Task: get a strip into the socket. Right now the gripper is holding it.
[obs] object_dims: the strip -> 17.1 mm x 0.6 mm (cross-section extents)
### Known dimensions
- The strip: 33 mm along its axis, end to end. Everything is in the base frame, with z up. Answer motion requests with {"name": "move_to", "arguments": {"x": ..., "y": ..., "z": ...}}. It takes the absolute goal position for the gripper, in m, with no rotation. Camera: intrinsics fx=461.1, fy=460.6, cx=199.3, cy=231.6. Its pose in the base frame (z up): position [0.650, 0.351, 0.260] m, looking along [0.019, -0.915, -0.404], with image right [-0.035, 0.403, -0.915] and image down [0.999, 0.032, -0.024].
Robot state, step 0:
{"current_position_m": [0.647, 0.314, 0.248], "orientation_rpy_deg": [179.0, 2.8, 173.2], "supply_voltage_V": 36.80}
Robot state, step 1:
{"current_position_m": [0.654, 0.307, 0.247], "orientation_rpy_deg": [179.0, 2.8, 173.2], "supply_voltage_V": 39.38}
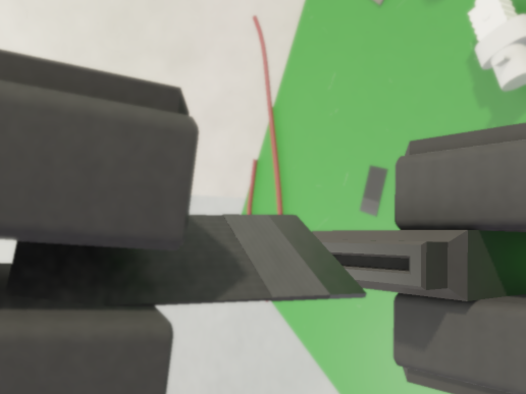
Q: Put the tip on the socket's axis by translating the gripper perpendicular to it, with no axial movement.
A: {"name": "move_to", "arguments": {"x": 0.656, "y": 0.301, "z": 0.248}}
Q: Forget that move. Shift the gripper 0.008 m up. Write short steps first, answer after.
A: Now at [0.654, 0.307, 0.247]
Move by [0.000, 0.000, 0.008]
x: 0.654 + 0.000 = 0.654
y: 0.307 + 0.000 = 0.307
z: 0.247 + 0.008 = 0.255
=> {"name": "move_to", "arguments": {"x": 0.654, "y": 0.307, "z": 0.255}}
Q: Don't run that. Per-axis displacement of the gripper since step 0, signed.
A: [0.007, -0.007, -0.001]
